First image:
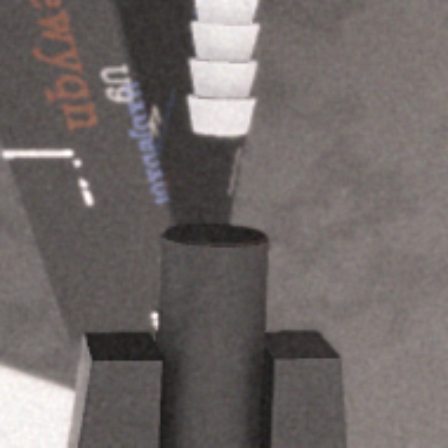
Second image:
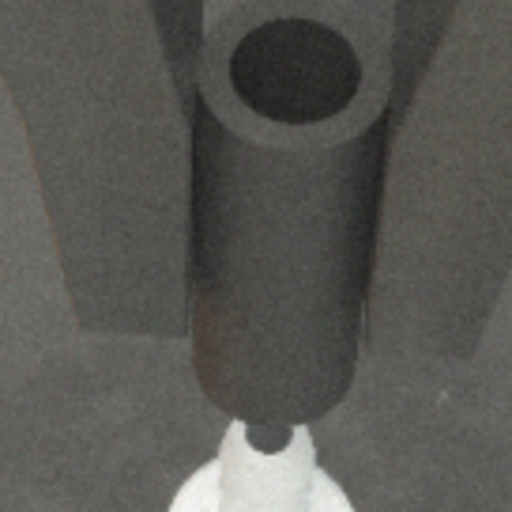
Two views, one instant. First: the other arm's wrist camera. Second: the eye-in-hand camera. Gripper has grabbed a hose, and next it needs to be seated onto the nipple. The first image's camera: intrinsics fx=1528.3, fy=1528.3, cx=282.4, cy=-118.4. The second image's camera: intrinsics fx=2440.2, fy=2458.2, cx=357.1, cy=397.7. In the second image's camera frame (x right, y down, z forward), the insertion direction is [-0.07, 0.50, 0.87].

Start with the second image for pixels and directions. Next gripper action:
It's lined up and straight, so guide it straight on.

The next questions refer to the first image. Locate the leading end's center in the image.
(215, 232)

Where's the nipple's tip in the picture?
(220, 131)

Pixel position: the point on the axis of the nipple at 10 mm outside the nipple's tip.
(214, 251)

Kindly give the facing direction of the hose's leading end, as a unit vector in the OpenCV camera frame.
[0.04, -1.00, 0.04]

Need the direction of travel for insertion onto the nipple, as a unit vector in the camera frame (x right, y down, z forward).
[0.04, -1.00, 0.04]

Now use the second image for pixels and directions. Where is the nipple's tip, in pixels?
(268, 433)

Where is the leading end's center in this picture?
(274, 359)

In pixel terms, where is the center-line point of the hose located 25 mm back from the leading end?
(294, 85)

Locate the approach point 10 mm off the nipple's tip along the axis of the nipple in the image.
(275, 344)

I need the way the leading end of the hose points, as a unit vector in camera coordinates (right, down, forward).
[-0.07, 0.50, 0.87]

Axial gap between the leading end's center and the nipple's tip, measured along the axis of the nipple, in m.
0.0084 m

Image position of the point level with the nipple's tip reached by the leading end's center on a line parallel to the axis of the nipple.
(268, 433)

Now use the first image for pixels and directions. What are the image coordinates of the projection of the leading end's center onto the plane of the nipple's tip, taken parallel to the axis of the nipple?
(220, 131)

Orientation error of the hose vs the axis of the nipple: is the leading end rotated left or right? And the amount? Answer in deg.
0.0°

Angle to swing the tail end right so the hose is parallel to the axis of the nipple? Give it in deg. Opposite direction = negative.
0.0
